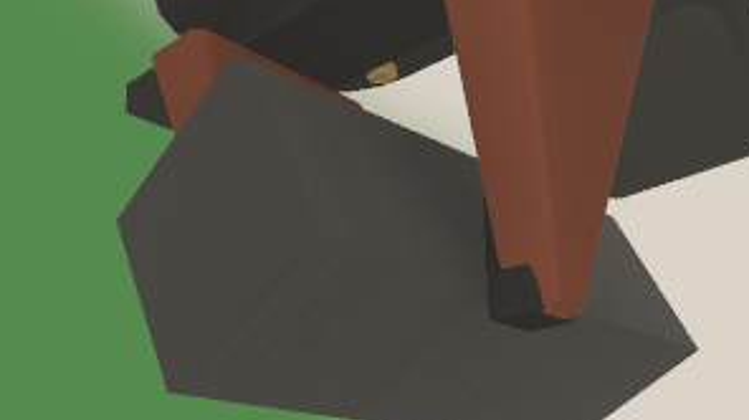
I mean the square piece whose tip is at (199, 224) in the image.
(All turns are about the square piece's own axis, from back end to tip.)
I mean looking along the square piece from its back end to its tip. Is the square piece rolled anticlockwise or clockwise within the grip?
Clockwise
